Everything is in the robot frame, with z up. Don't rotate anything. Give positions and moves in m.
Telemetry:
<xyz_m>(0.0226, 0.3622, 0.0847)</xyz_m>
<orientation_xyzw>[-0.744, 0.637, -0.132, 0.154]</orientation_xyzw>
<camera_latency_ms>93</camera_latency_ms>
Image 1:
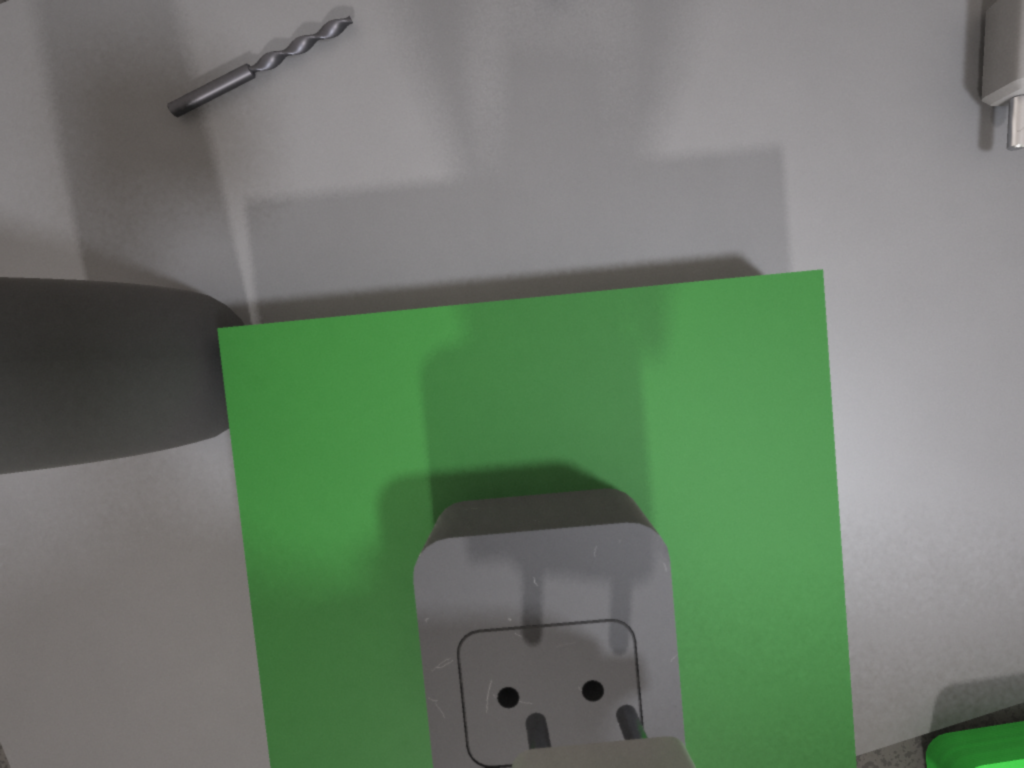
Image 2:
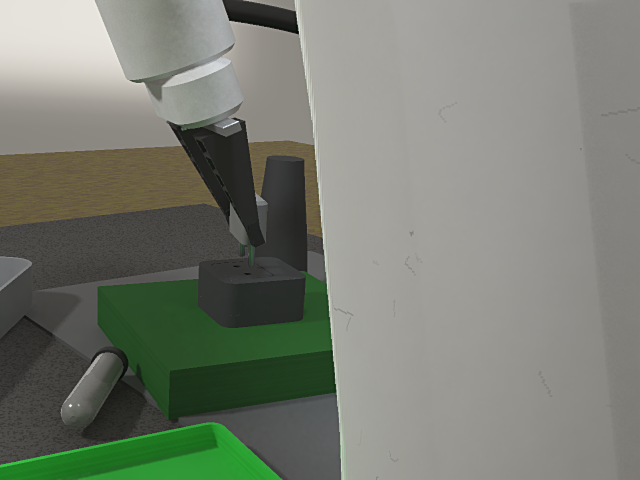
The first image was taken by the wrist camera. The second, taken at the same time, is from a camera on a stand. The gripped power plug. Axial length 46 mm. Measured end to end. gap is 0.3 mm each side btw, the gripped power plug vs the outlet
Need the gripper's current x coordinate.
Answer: 0.0226

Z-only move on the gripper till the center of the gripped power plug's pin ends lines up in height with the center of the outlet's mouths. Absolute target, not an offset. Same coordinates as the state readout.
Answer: (0.0226, 0.3622, 0.0765)
